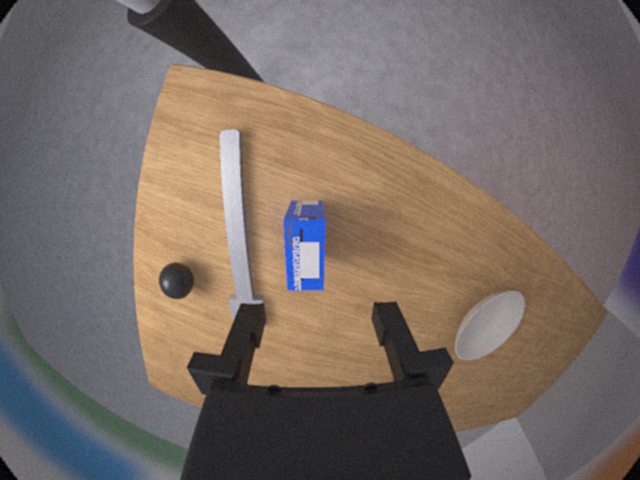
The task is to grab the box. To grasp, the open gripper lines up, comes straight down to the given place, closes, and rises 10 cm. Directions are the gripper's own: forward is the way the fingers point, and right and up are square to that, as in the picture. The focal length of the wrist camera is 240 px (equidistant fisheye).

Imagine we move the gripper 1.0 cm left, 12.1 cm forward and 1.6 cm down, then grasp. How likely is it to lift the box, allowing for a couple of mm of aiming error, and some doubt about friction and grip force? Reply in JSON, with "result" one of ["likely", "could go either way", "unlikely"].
{"result": "likely"}

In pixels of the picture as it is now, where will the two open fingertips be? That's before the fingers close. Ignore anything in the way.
[277, 250] and [336, 249]

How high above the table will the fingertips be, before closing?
5.6 cm

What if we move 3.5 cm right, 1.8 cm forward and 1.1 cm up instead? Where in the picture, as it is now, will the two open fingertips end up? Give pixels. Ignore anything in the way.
[325, 279] and [419, 275]

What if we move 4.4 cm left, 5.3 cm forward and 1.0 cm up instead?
[221, 256] and [299, 256]
